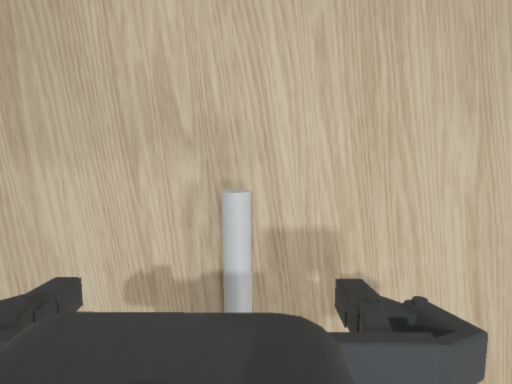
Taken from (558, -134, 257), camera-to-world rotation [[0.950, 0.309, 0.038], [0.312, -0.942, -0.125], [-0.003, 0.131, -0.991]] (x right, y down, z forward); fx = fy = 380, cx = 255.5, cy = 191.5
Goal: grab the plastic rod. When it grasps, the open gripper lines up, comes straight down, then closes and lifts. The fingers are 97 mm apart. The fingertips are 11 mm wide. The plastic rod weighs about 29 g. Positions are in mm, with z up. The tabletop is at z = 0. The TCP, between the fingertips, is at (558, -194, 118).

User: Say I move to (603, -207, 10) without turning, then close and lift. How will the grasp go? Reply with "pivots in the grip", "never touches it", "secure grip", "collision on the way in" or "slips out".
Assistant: secure grip
